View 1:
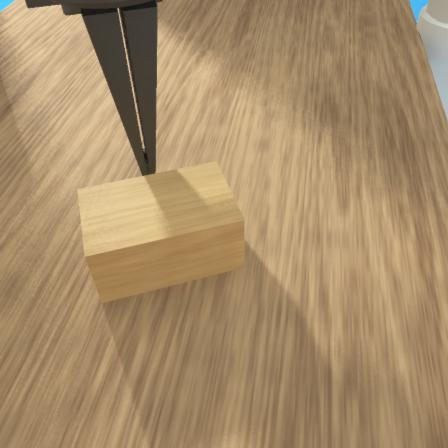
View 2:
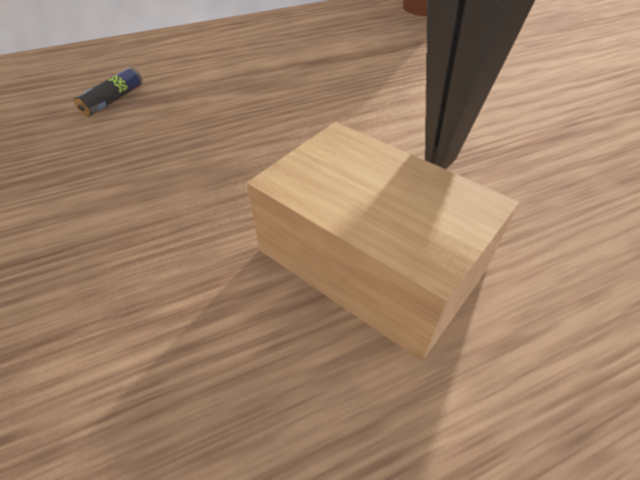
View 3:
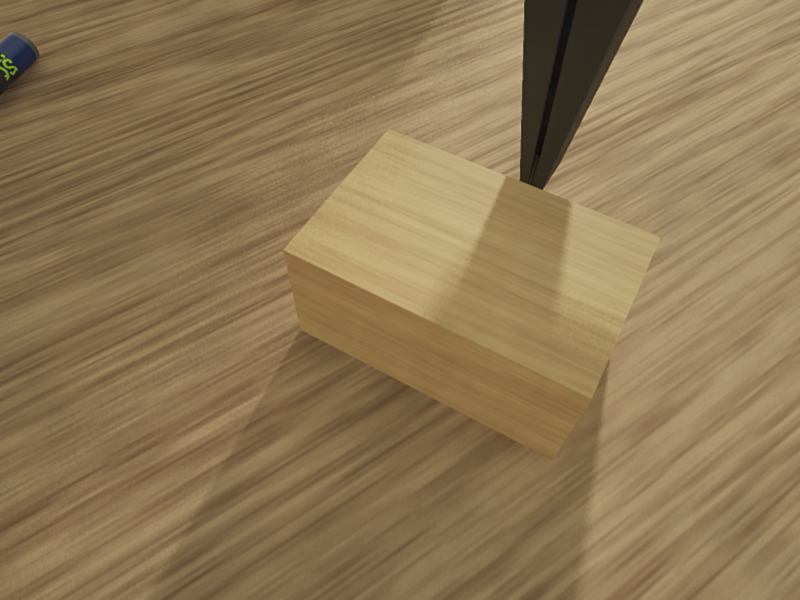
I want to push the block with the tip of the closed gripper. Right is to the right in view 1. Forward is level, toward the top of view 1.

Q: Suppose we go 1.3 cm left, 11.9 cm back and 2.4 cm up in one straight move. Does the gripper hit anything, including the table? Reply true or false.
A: true
